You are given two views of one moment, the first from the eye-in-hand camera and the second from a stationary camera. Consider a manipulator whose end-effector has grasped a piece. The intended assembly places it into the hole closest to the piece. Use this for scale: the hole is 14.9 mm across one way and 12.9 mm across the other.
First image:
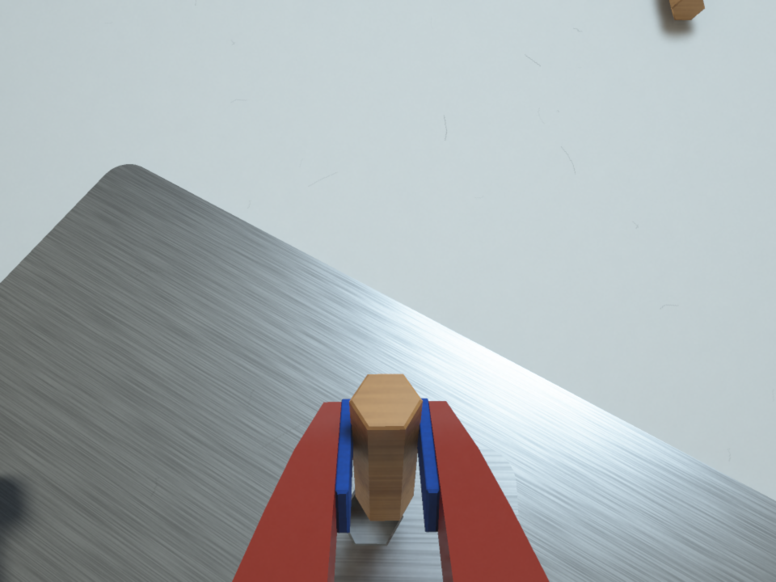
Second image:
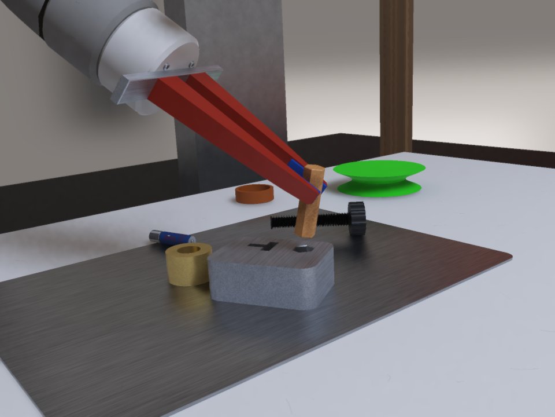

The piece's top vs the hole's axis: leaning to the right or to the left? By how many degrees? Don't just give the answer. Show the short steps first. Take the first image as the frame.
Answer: Tip at (384, 496)
30 mm back along its center line: (385, 438)
If it were straight, that would be at (382, 465)
The difference has a component of 2.6 px to the right
At about 4.97 px/mm, that's 2.6 / 4.97 = 0.5 mm
Its top leans asin(0.5 / 30) = 1° that way, so its tip points to the left
So: right, 1 degree

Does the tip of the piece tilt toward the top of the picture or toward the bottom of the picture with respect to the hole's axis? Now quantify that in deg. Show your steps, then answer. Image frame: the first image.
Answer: Tip at (384, 496)
30 mm back along its center line: (385, 438)
If it were straight, that would be at (382, 465)
The difference has a component of 27.7 px toward the top of the picture
At about 4.91 px/mm, that's 27.7 / 4.91 = 5.6 mm
Its top leans asin(5.6 / 30) = 11° that way, so its tip points toward the bottom of the picture
So: down, 11 degrees

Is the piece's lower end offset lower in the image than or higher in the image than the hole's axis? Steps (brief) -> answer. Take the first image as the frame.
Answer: Tip at (384, 496), hole at (371, 516)
Gap along the axis ≈ 10.9 mm
Pushed straight in, it lands at (385, 505)
Its miss has a component of 10.2 px toward the top of the picture
Scale that way ≈ 4.11 px/mm
Offset = 10.2 / 4.11 = 2.5 mm
So: higher
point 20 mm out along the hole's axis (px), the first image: (368, 499)
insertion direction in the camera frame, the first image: [0.02, 0.46, 0.89]
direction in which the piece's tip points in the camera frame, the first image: [0.00, 0.62, 0.78]
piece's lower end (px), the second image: (304, 234)
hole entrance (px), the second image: (303, 248)
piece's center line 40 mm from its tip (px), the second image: (313, 175)
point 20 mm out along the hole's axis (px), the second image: (302, 219)
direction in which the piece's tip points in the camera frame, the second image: [-0.12, 0.94, 0.32]
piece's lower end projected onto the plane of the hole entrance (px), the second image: (305, 250)
